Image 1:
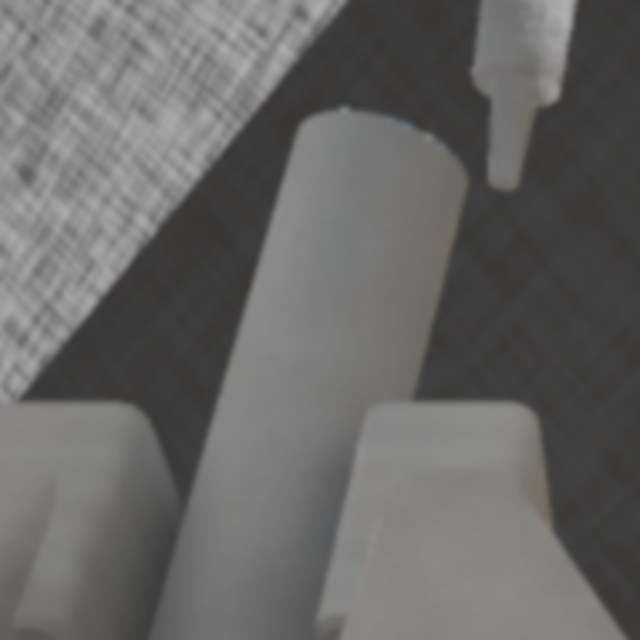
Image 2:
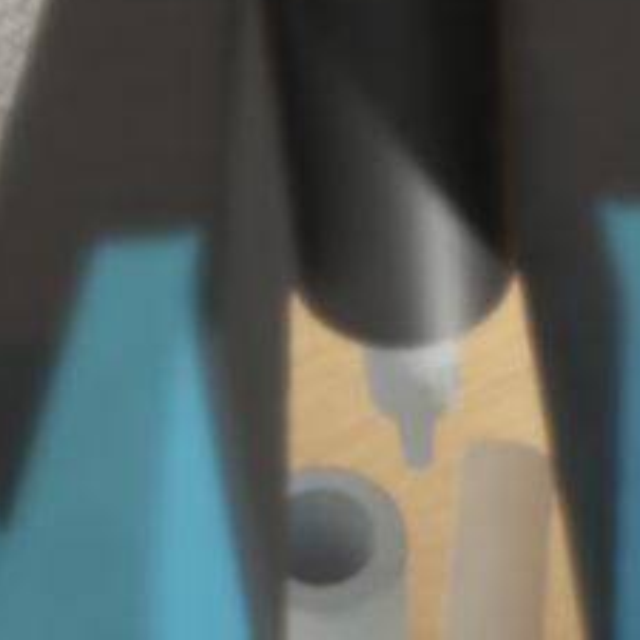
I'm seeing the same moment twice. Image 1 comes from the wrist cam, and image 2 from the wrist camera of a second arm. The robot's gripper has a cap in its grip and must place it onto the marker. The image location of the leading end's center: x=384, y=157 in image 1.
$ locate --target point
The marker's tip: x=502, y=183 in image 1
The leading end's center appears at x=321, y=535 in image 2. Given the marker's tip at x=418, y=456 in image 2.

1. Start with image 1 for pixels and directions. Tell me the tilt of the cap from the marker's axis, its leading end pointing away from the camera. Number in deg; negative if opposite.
3

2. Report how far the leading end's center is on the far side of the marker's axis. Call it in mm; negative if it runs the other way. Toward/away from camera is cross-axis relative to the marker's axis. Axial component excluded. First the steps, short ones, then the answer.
Image 1: leading end at x=384, y=157, marker at x=502, y=183
Image 2: leading end at x=321, y=535, marker at x=418, y=456
Let g be the gap along the axis, d the offset away from image 1's camera, and s the offset to the right in image 1
s ≈ -7.6 mm
In image 1 it looks -0.2 mm out along the axis: 0.91 g + 0.41 d + 0.02 s = -0.2
In image 2 it looks 4.1 mm out along the axis: 0.58 g - 0.76 d - 0.3 s = 4.1
Solving: g = 0.8 mm, d = -1.8 mm
Answer: -1.8

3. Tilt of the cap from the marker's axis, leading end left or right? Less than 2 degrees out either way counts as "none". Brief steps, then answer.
Leading end at x=384, y=157
30 mm back along its center line: x=261, y=604
If it were straight, that would be at x=311, y=618
The difference has a component of 49.5 px left
At about 17.57 px/mm, that's 49.5 / 17.57 = 2.8 mm
Its rear end leans asin(2.8 / 30) = 5° that way, so its leading end points right
Answer: Right

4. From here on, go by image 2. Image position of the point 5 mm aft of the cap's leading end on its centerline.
x=322, y=589

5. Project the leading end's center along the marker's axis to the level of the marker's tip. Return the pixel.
x=320, y=528

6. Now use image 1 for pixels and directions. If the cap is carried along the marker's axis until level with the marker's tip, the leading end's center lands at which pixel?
x=386, y=147
